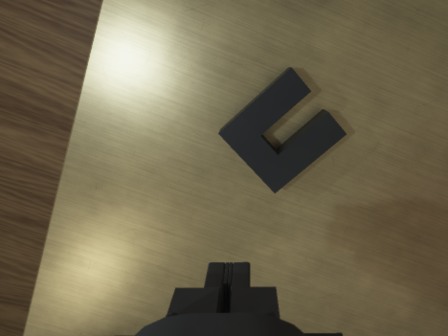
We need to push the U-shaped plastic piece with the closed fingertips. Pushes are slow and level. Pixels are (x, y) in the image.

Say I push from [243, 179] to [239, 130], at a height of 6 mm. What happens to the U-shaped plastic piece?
It slides, and turns clockwise by about 25° (seen from above).
